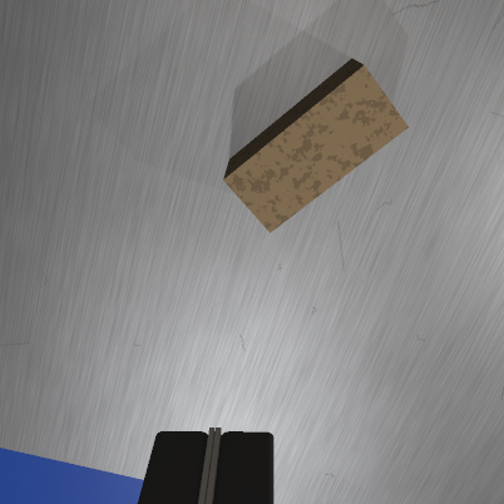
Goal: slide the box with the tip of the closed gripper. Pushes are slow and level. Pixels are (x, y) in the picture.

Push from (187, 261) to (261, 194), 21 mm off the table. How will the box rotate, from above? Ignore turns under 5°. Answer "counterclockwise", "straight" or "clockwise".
straight
